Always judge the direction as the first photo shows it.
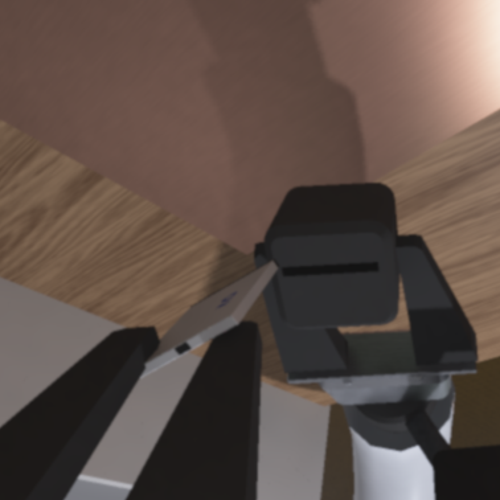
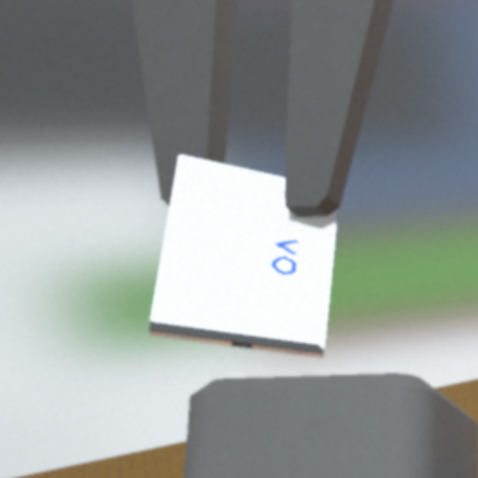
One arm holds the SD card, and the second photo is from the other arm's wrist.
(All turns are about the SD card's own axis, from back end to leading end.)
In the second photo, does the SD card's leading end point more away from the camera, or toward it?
Toward
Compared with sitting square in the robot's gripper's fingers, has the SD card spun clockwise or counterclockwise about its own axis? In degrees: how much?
Counterclockwise, 27°
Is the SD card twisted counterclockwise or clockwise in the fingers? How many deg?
Counterclockwise, 27°
